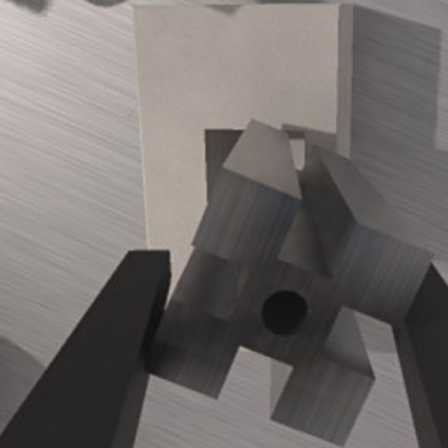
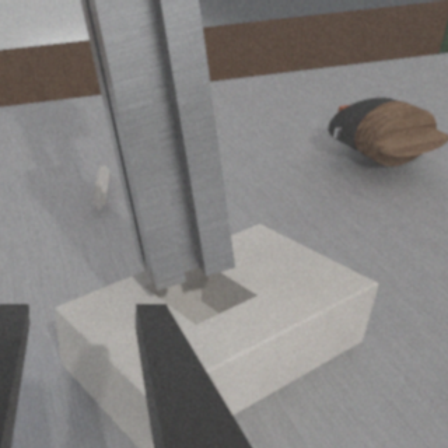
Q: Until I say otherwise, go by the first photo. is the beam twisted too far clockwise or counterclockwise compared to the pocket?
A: clockwise

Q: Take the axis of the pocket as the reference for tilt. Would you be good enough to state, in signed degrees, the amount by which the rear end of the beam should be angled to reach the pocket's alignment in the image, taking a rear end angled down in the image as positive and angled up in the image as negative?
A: +5°

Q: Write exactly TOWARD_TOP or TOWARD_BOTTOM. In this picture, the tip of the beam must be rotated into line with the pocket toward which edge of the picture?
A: TOWARD_TOP

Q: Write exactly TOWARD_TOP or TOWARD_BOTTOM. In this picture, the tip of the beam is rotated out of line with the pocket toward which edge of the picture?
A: TOWARD_BOTTOM

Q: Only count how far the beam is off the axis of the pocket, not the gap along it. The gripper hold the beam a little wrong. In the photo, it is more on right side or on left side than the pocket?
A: Right side

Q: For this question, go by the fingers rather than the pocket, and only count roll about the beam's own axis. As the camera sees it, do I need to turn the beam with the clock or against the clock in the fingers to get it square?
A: against

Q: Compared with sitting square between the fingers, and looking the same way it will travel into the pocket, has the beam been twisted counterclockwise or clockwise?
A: clockwise

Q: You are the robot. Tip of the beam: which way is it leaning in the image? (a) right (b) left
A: b
